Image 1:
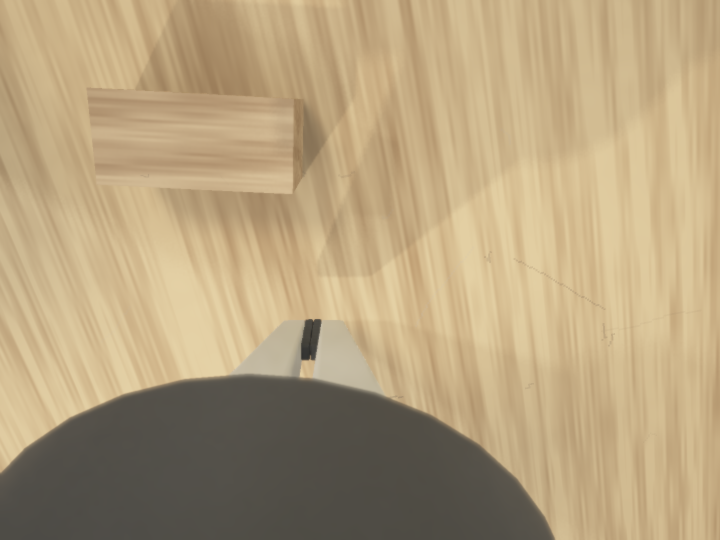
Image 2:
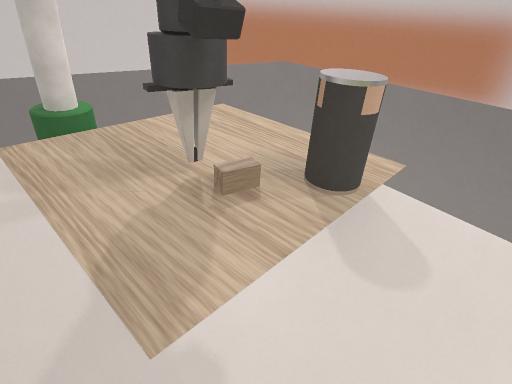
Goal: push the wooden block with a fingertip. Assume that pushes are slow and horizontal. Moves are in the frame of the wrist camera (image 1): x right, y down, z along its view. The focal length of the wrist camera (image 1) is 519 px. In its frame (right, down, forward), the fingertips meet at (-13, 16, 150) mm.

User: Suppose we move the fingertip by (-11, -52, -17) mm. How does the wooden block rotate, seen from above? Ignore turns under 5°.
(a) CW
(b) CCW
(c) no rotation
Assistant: b
